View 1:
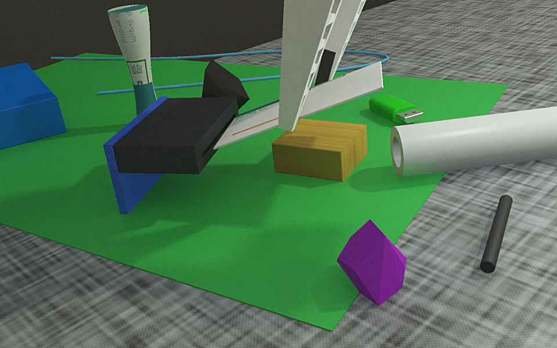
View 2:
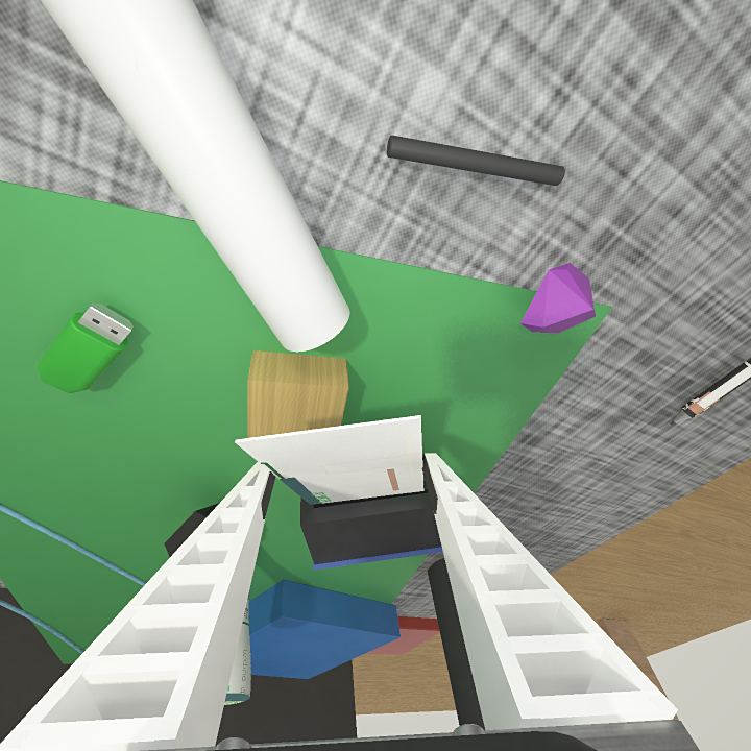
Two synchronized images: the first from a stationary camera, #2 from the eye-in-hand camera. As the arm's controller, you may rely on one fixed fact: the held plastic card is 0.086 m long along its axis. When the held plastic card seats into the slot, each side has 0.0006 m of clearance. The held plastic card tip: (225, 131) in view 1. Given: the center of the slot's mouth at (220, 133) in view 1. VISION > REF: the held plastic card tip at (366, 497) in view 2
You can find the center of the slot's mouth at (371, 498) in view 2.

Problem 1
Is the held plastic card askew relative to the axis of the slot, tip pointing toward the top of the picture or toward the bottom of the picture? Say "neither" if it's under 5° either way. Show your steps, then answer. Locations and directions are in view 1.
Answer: Tip at (225, 131)
50 mm back along its center line: (313, 98)
If it were straight, that would be at (319, 131)
The difference has a component of 32.1 px toward the top of the picture
At about 1.98 px/mm, that's 32.1 / 1.98 = 16.2 mm
Its tail end leans asin(16.2 / 50) = 19° that way, so its tip points toward the bottom of the picture
Final answer: Down
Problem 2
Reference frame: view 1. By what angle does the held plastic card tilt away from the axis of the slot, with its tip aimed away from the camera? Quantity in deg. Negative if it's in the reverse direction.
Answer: 1
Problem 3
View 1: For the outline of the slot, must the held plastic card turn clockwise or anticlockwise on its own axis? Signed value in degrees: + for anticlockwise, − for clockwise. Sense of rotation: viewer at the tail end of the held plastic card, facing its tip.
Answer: 3
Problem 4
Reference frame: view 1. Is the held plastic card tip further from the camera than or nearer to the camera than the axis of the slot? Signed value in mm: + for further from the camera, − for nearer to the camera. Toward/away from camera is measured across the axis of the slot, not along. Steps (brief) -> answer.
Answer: View 1: tip at (225, 131), slot at (220, 133)
View 2: tip at (366, 497), slot at (371, 498)
Let g be the gap along the axis, d the offset away from view 1's camera, and s the offset downward in view 1
s ≈ -1.3 mm
In view 1 it looks 3.1 mm out along the axis: 0.94 g + 0.34 d = 3.1
In view 2 it looks -2.3 mm across the axis (right is positive): -0.93 d + 0.37 s = -2.3
Solving: g = 2.6 mm, d = 2.0 mm
Final answer: 2.0
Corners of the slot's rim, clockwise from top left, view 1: (234, 113), (235, 116), (202, 157), (202, 153)
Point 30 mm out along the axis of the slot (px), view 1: (275, 133)
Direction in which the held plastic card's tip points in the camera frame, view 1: [-0.91, 0.31, 0.27]
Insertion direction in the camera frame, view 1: [-0.97, -0.01, 0.24]
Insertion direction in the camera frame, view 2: [0.06, 0.74, 0.67]
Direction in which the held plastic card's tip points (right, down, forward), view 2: [0.12, 0.48, 0.87]
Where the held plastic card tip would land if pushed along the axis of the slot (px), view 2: (366, 500)
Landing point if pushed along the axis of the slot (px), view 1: (221, 131)
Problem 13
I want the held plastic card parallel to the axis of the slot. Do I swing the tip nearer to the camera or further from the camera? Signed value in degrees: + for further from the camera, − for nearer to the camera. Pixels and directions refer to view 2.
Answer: -18
